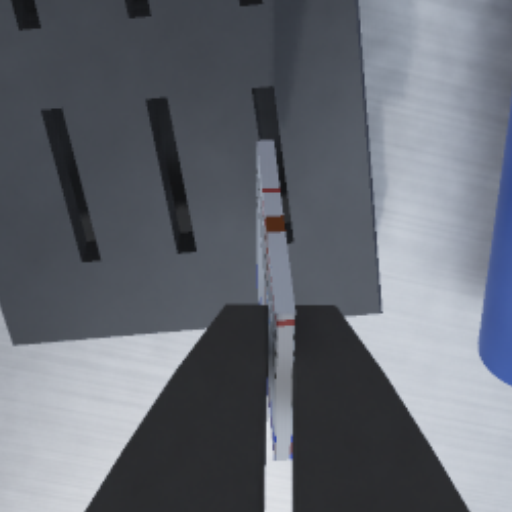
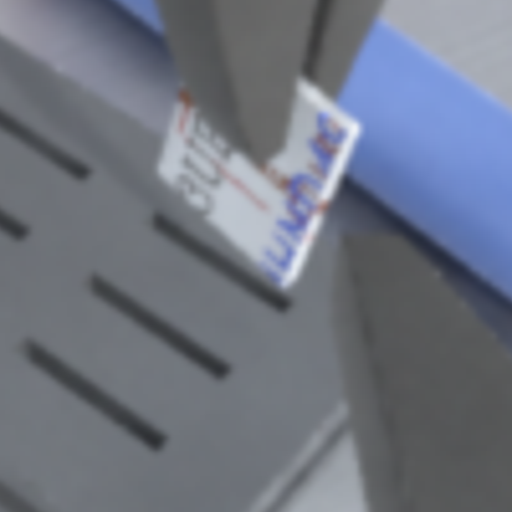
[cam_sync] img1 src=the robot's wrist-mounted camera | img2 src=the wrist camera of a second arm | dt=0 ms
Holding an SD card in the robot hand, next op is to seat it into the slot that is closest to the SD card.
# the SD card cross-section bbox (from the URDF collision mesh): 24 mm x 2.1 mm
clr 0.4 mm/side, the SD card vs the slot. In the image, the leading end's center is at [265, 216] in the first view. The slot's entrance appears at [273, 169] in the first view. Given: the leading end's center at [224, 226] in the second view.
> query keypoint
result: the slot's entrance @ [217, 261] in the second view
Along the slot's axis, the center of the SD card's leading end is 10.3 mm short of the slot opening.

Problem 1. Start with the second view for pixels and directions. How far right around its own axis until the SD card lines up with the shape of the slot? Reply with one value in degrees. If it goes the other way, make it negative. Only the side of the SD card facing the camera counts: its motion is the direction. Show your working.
Across its leading end, its midline runs from [162, 170] to [288, 283]
Matched to the slot, that would run from [155, 175] to [295, 277]
So it's rolled about 7° left
Answer: 7
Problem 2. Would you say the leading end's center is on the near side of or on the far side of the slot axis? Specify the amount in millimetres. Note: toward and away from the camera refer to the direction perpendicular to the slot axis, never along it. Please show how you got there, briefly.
The second view: leading end at [224, 226], slot at [217, 261]
The first view: leading end at [265, 216], slot at [273, 169]
Let g be the gap along the axis, d the offset away from the second view's camera, and s the offset to the right in the second view
s ≈ 0.2 mm
In the second view it looks 4.9 mm out along the axis: 0.59 g + 0.81 d = 4.9
In the first view it looks 6.2 mm out along the axis: 0.51 g - 0.53 d + 0.68 s = 6.2
Solving: g = 10.3 mm, d = -1.5 mm
Answer: 1.5 mm to the near side
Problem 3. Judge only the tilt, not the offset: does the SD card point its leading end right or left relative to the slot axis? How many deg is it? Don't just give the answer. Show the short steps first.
Leading end at [224, 226]
10 mm back along its center line: [240, 180]
If it were straight, that would be at [231, 180]
The difference has a component of 9.2 px right
At about 7.72 px/mm, that's 9.2 / 7.72 = 1.2 mm
Its rear end leans asin(1.2 / 10) = 7° that way, so its leading end points left
Answer: 7° left
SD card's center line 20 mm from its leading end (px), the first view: [276, 319]
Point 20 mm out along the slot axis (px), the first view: [272, 251]
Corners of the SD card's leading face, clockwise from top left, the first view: [256, 140], [273, 139], [272, 285], [257, 286]
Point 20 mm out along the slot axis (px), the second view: [230, 172]
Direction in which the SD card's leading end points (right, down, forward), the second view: [-0.12, 0.55, 0.83]
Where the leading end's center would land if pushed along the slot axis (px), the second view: [218, 270]
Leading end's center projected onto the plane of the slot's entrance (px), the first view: [266, 175]
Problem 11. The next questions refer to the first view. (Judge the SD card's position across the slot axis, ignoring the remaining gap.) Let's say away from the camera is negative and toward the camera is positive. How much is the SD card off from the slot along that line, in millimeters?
-1.1 mm
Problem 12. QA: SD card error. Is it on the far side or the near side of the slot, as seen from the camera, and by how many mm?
Far side, 1.1 mm
